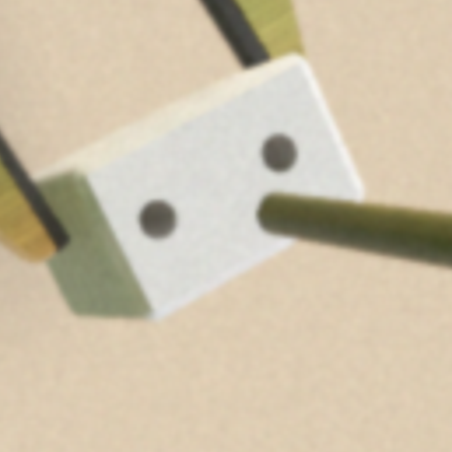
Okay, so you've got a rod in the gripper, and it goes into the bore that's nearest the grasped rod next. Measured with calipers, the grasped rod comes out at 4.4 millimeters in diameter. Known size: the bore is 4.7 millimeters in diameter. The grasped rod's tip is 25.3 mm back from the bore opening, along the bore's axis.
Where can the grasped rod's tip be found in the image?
(276, 213)
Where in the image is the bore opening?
(158, 219)
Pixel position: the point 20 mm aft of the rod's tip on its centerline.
(374, 228)
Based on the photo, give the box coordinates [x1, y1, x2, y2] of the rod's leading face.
[256, 191, 296, 235]
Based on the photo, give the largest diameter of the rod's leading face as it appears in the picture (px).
45
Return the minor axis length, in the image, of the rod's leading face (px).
40
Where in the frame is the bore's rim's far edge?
(177, 217)
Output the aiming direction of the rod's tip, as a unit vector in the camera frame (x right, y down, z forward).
[-0.37, -0.19, 0.91]
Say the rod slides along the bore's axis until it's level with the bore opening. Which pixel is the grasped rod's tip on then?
(184, 224)
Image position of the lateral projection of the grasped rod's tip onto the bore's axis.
(246, 207)
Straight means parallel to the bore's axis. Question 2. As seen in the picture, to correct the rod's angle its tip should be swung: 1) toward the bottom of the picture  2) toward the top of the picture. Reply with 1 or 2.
1
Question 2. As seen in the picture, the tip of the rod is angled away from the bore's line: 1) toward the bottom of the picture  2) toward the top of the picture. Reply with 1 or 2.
2
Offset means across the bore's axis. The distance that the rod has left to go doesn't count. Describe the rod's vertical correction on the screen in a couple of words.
Move it up
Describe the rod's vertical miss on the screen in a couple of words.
Too far down
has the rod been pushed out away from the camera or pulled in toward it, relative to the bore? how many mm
pushed out away from the camera, 3 mm
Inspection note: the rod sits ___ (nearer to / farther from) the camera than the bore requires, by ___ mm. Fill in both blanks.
Farther from, 3 mm
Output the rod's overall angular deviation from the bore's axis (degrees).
7
